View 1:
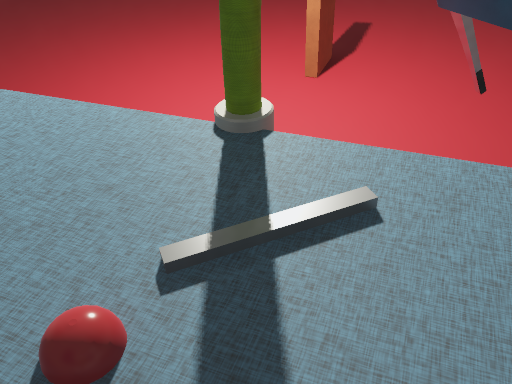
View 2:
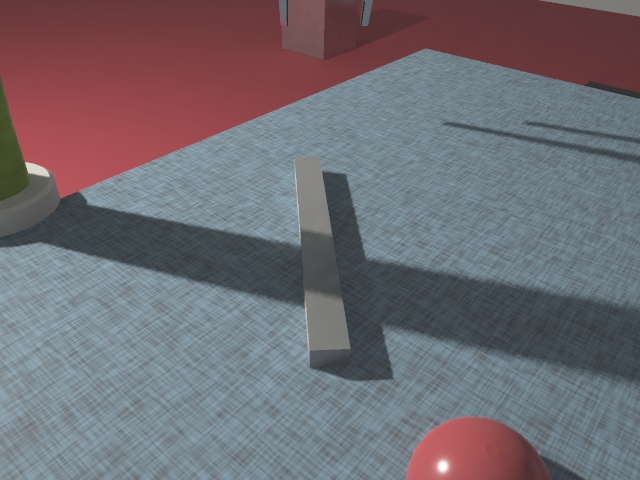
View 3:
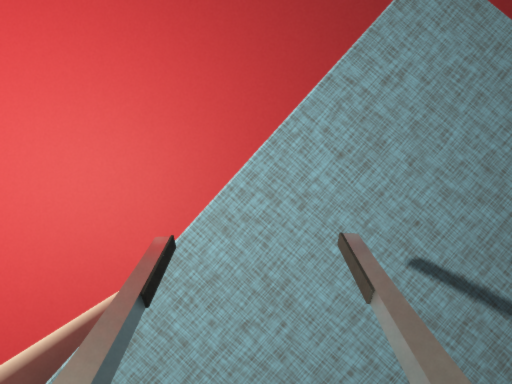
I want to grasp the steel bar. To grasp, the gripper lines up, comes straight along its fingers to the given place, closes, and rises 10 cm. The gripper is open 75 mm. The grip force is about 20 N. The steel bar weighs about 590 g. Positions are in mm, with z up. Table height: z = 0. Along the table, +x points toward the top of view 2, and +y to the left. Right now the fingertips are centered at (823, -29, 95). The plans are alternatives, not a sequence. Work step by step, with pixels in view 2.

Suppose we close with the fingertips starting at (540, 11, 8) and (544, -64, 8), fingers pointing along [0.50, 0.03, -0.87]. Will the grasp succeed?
Open fingertips: (267, 254) and (372, 253)
Their height above the table: 8 mm
Way in: clear.
The fingers overlap it by 9 mm from their tips.
Width at the pads: 23 mm
Once gripped, the pads press on it head-on.
Weight: about 590 g
Center of mass: (315, 238)
The pads can hold that.
Answer: Yes.

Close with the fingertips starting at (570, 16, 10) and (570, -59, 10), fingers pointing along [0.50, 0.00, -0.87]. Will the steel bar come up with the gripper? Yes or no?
Open fingertips: (263, 228) and (363, 230)
Their height above the table: 10 mm
Way in: clear.
The fingers overlap it by 7 mm from their tips.
Width at the pads: 23 mm
Once gripped, the pads press on it about 5° from head-on.
Weight: about 590 g
Center of mass: (315, 238)
The pads can hold that.
Answer: Yes

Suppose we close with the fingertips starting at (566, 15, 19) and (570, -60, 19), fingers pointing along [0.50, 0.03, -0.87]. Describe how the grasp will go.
Open fingertips: (264, 221) and (366, 220)
Their height above the table: 19 mm
Way in: clear.
Between the pads: nothing. They close 4 mm short of it.
Answer: The fingers miss it, and close on air.
